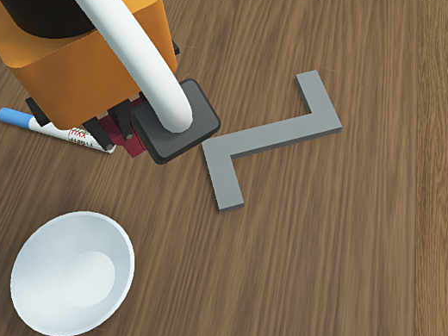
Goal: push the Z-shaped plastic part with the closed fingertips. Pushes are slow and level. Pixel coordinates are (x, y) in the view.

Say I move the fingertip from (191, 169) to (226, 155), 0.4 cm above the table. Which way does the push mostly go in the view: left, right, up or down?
right

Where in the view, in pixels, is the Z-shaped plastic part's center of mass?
(271, 136)

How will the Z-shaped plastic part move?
It slides along with almost no turn.
